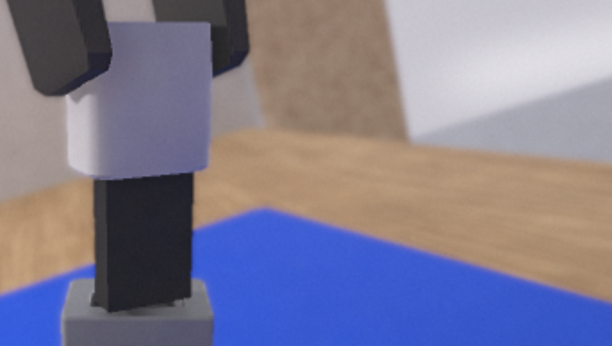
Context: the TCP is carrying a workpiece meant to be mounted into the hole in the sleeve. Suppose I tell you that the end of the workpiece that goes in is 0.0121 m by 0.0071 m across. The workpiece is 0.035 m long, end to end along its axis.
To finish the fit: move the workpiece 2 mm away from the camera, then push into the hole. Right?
No. Roll the workpiece 26° clockwise, as seen from its tail end. Then make that move, and slide it straight in.
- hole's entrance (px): [137, 296]
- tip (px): [138, 297]
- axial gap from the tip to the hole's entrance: 1 mm
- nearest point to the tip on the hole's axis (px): [137, 290]
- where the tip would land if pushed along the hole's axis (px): [138, 302]
